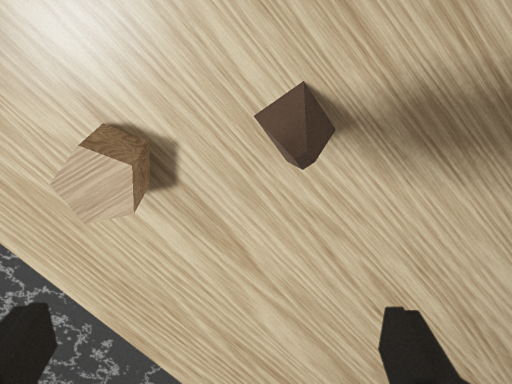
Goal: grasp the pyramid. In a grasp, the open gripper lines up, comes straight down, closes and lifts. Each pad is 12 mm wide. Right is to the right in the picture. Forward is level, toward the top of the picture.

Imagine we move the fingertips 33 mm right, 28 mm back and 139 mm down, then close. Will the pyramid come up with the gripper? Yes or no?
No

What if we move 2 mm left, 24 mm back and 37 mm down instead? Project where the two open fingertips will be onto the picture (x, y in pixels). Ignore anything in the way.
[104, 306] and [342, 309]

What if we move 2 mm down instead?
[56, 320] and [379, 323]

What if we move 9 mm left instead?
[19, 324] and [346, 327]

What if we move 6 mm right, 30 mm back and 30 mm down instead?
[123, 331] and [366, 334]
